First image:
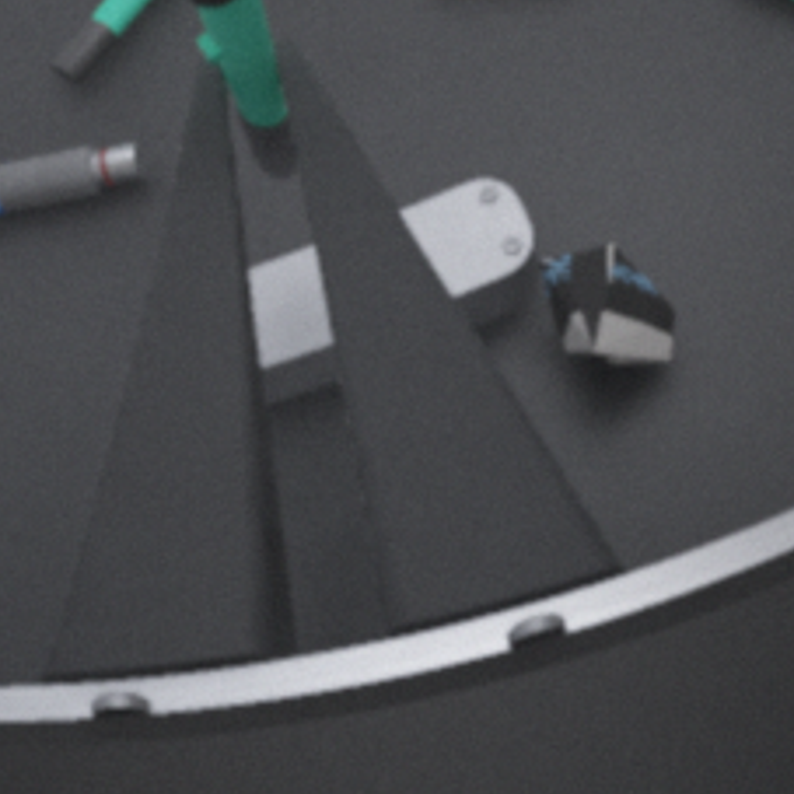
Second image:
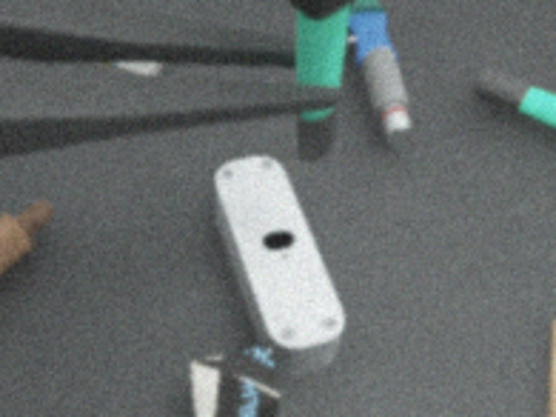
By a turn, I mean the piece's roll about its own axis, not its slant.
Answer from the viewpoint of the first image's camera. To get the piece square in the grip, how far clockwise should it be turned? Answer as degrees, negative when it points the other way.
+24

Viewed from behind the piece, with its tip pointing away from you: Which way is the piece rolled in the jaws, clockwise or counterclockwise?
counterclockwise

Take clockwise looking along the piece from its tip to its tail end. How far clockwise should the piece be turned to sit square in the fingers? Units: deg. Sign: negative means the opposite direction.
-24

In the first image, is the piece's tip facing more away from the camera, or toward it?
away

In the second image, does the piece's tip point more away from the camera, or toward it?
away
